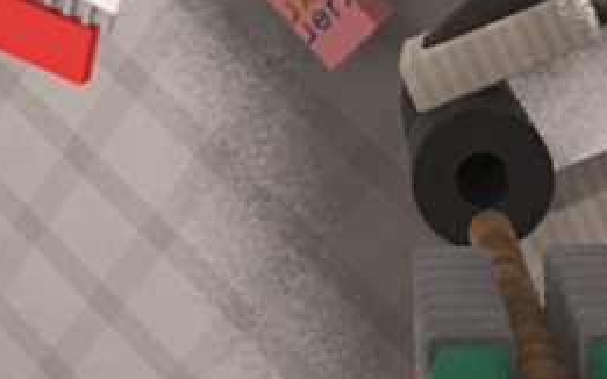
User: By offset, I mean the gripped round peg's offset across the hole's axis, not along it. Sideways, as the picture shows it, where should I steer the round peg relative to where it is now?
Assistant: Further right

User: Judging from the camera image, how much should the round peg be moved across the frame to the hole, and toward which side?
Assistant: 1.3 mm toward the right

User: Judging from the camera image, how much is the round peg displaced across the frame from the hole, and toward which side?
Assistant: 1.3 mm toward the left

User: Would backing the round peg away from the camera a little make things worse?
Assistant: Yes

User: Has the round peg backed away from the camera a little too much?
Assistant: Yes
